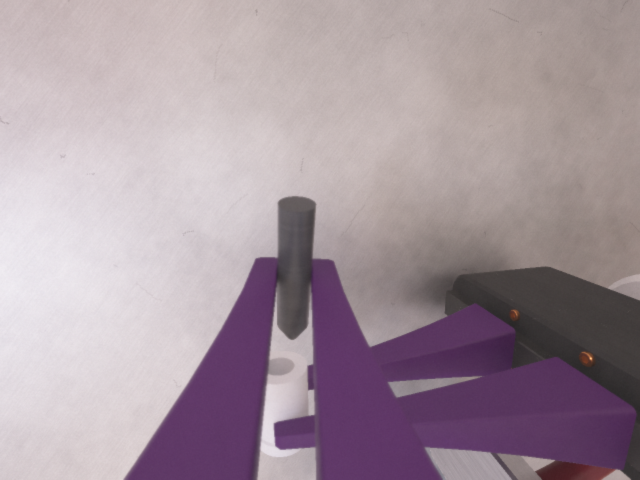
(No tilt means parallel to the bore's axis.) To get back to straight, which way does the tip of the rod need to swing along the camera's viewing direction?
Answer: Toward the camera
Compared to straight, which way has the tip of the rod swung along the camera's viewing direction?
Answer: Away from the camera
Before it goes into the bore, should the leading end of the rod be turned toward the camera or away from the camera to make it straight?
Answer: toward
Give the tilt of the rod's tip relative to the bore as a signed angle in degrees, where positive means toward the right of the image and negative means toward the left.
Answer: -3°
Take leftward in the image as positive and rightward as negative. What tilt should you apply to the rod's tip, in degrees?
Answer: -3°
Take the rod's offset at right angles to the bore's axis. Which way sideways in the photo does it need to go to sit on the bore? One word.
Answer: left
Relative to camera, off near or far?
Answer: Near
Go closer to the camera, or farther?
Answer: Farther.
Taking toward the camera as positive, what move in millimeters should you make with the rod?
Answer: -2.9 mm
